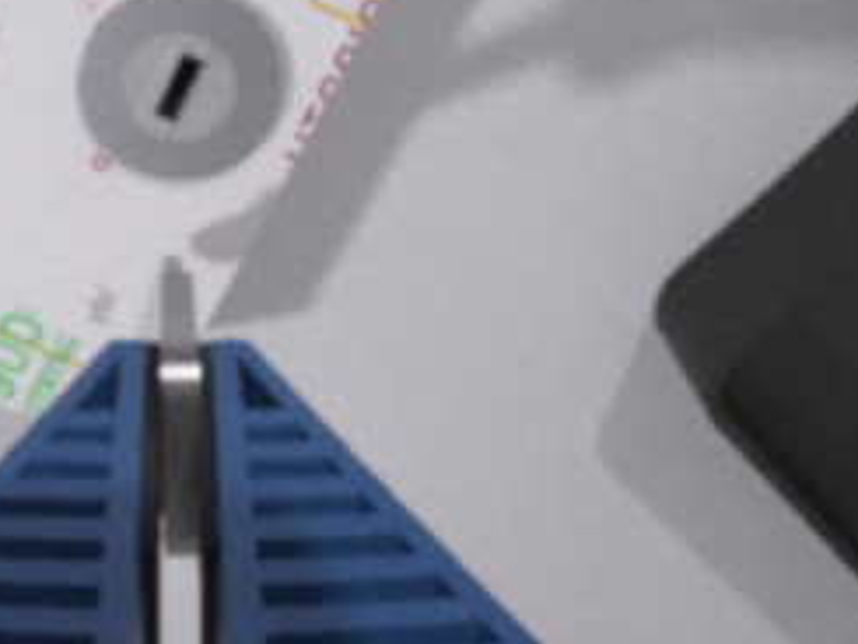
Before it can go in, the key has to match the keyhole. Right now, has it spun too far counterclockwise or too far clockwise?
counterclockwise
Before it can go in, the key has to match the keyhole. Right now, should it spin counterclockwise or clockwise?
clockwise
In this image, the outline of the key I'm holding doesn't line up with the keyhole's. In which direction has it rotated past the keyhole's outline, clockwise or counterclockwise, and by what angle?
Counterclockwise, 25°.
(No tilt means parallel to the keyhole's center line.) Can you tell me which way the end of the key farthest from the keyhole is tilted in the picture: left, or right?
Right
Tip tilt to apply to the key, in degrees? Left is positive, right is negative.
-3°
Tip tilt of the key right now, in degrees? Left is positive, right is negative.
+3°
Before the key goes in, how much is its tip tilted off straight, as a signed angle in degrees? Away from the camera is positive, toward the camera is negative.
+8°
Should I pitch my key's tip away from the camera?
No.
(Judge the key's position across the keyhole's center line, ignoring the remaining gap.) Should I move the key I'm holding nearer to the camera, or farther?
I should move it nearer.
